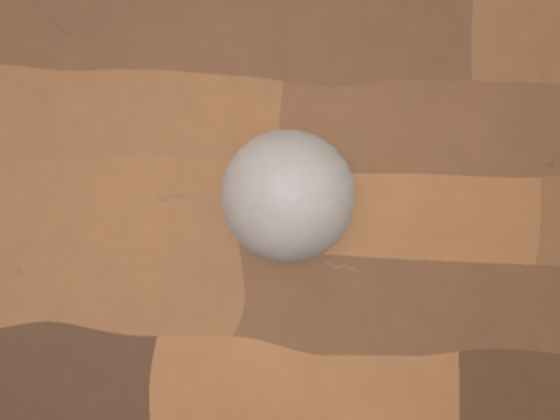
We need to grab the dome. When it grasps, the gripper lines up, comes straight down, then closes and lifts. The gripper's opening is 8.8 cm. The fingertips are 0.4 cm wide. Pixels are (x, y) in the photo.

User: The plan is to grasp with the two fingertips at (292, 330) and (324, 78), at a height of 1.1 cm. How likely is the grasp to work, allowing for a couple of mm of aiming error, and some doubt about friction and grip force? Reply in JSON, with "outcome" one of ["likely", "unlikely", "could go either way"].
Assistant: {"outcome": "could go either way"}
